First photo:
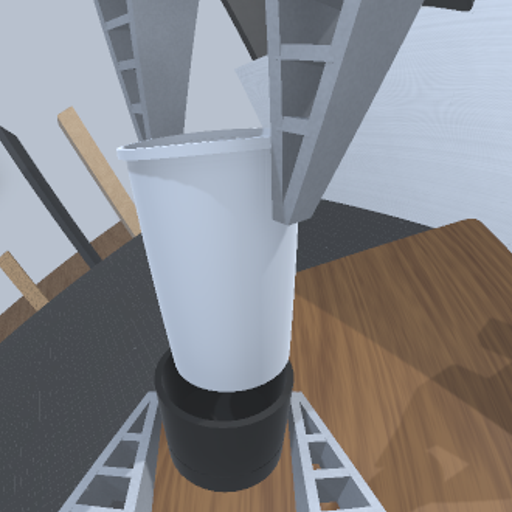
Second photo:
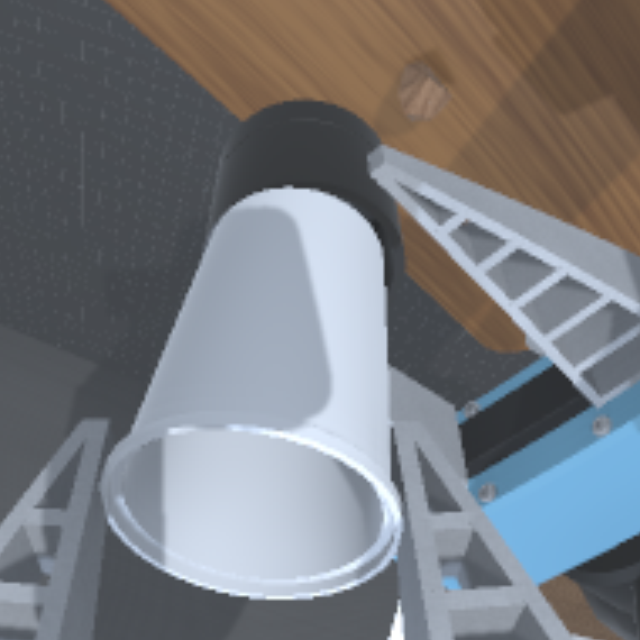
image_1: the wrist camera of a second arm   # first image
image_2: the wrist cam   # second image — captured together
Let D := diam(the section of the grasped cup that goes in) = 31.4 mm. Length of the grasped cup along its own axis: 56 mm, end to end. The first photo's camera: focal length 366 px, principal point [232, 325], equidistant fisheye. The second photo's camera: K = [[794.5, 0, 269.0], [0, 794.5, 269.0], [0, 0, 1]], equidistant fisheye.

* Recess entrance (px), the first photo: [223, 371]
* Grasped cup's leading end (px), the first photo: [231, 351]
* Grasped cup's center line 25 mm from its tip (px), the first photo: [223, 268]
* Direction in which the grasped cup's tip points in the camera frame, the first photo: [0.07, 0.83, 0.55]
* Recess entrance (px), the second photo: [303, 269]
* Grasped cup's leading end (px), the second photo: [295, 262]
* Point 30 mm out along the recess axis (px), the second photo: [303, 384]
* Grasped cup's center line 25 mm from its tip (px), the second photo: [278, 358]
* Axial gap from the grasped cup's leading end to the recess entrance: 3.7 mm
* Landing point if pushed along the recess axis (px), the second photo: [296, 250]
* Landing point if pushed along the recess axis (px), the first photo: [231, 361]
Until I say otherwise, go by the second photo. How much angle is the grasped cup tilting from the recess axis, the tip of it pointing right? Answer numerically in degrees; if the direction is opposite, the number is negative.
5
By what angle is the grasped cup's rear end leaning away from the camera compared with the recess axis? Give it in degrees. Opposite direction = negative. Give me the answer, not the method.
1
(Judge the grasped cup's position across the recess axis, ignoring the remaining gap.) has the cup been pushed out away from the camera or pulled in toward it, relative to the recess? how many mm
pulled in toward the camera, 4.3 mm
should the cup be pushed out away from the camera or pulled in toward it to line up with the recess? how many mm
pushed out away from the camera, 4.3 mm
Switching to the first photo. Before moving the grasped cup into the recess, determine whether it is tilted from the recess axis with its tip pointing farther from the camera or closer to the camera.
Closer
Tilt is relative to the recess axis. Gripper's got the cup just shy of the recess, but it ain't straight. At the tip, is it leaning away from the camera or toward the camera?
Toward
